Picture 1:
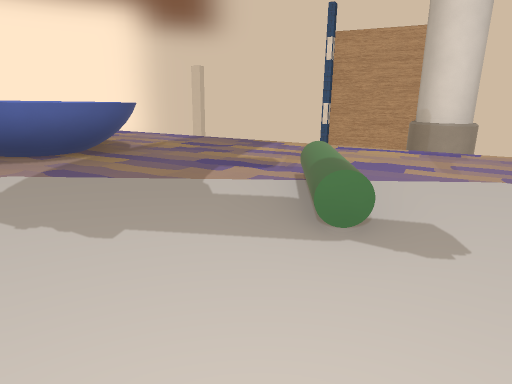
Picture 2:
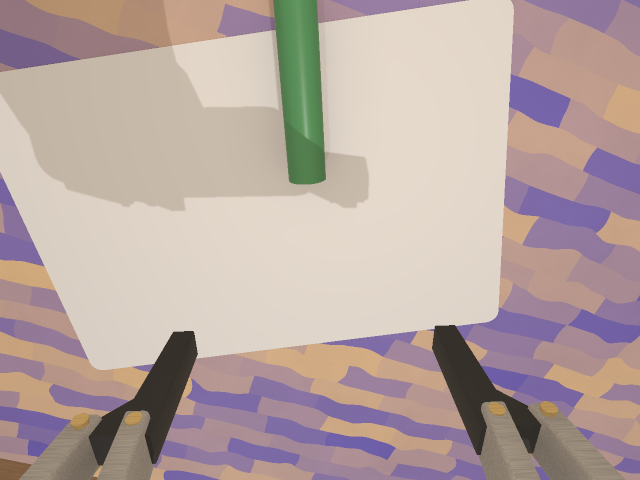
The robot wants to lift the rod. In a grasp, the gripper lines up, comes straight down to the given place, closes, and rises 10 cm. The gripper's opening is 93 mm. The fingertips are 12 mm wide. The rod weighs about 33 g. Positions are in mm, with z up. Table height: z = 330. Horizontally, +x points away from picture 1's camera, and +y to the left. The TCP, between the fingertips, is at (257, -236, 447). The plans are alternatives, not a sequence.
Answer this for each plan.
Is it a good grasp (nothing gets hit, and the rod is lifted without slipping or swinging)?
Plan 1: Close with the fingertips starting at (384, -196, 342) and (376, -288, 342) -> Yes
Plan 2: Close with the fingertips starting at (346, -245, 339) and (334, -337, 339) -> No
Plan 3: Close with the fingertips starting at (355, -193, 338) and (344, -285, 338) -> Yes
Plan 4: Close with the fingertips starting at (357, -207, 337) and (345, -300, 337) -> Yes
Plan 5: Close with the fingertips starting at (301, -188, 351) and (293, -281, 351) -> No
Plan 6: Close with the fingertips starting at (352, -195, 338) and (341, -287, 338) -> Yes
